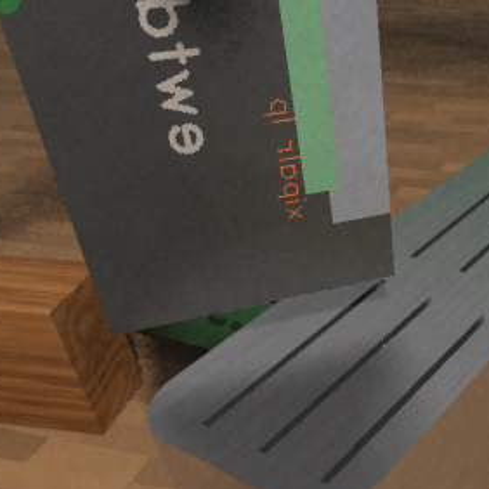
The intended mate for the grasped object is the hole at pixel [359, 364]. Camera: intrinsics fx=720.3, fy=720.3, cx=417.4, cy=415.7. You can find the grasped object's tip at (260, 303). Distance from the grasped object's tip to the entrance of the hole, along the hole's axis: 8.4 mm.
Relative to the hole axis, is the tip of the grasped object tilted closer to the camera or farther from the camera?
closer
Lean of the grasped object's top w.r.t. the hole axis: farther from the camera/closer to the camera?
farther
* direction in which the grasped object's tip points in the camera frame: [0.04, 0.78, 0.62]
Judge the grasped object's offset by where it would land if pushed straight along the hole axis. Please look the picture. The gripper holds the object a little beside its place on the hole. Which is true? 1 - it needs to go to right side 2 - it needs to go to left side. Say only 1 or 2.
1
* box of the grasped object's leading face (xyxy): [119, 275, 387, 335]
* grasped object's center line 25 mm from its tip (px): (234, 173)
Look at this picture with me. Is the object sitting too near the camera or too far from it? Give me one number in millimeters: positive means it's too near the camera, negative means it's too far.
-12 mm
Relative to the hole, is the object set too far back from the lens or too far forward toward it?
Too far back from the lens, 12 mm.
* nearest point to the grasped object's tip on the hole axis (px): (354, 327)
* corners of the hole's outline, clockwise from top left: (261, 448), (429, 296), (436, 298), (268, 451)
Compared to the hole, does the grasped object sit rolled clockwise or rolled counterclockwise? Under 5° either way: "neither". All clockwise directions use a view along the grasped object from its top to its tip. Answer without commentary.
clockwise
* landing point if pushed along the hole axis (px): (267, 339)
